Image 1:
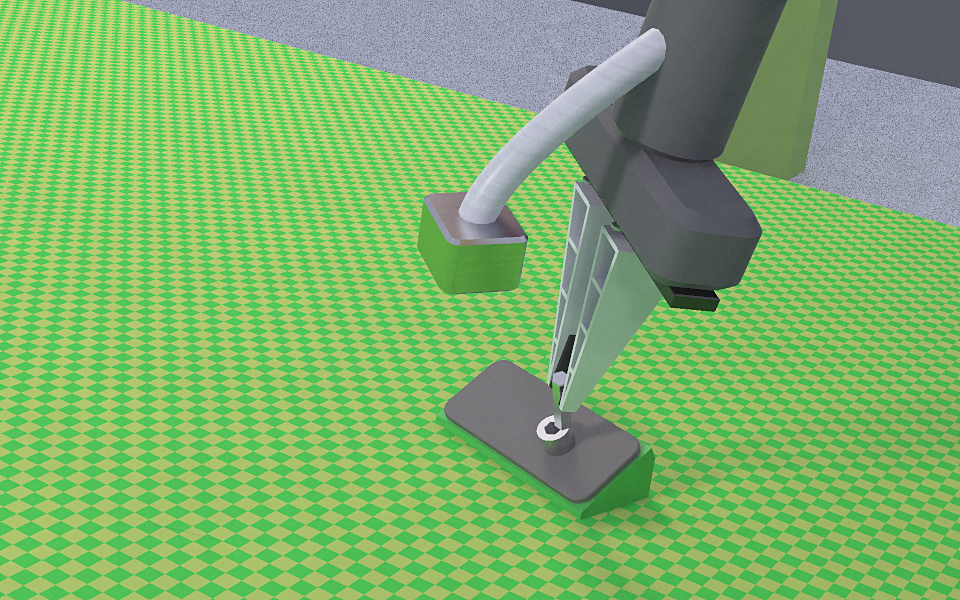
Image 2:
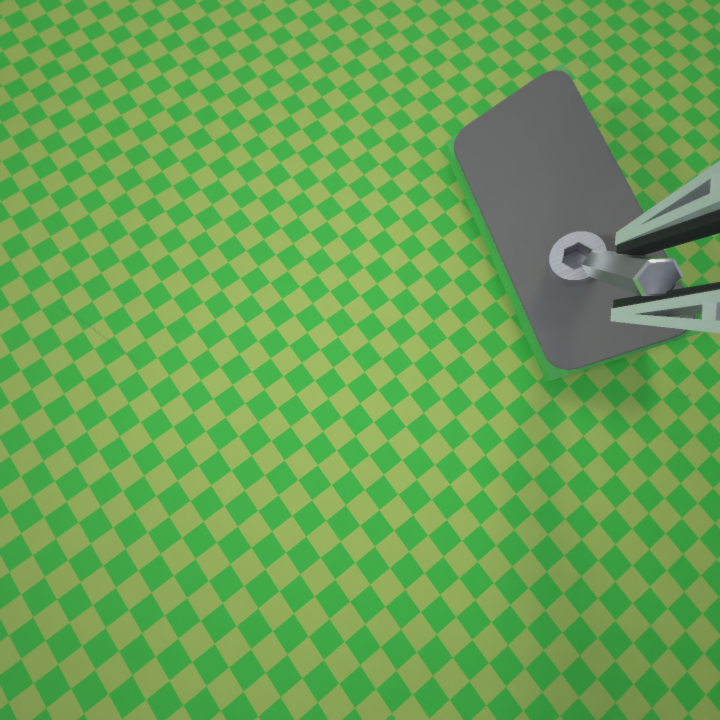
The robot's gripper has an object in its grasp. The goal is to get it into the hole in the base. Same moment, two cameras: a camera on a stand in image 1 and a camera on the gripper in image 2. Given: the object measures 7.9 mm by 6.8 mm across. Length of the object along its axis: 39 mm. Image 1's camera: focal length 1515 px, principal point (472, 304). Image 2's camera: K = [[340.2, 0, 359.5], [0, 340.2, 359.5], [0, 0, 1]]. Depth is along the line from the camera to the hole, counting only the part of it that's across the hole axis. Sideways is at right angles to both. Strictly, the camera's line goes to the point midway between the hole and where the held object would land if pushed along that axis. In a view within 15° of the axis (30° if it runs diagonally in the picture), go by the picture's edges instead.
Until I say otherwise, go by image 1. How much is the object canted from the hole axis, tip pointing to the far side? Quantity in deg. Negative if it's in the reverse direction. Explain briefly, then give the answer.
Tip at (563, 423)
30 mm back along its center line: (561, 389)
If it were straight, that would be at (544, 376)
The difference has a component of 15.3 px to the near side
At about 1.63 px/mm, that's 15.3 / 1.63 = 9.4 mm
Its rear end leans asin(9.4 / 30) = 18° that way, so its tip points to the far side
Final answer: 18
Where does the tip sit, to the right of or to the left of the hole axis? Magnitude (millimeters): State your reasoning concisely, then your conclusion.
Tip at (563, 423), hole at (553, 427)
Gap along the axis ≈ 3.7 mm
Pushed straight in, it lands at (565, 428)
Its miss has a component of 11.1 px right
Scale that way ≈ 2.29 px/mm
Offset = 11.1 / 2.29 = 4.8 mm
Final answer: right, 4.8 mm
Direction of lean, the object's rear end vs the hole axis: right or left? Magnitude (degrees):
right, 9°
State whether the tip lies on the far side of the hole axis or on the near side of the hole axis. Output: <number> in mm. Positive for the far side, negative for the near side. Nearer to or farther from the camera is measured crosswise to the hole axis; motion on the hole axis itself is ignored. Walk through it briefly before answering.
Image 1: tip at (563, 423), hole at (553, 427)
Image 2: tip at (596, 263), hole at (576, 255)
Let g be the gap along the axis, d the offset away from image 1's camera, and s the offset to the right in image 1
s ≈ 4.8 mm
In image 1 it looks 0.2 mm out along the axis: 0.71 g + 0.7 d = 0.2
In image 2 it looks -1.0 mm out along the axis: 0.27 g + 0.93 d + 0.24 s = -1.0
Solving: g = 3.6 mm, d = -3.4 mm
Final answer: -3.4
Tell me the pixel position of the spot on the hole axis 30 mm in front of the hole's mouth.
(534, 381)
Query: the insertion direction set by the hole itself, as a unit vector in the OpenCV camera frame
[0.30, 0.71, 0.63]
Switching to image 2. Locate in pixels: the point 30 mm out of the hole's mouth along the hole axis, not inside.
(591, 219)
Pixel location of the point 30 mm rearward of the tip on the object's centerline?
(638, 273)
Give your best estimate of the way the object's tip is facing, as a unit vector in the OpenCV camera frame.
[0.32, -0.32, 0.89]
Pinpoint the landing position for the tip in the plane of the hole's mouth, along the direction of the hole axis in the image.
(594, 266)
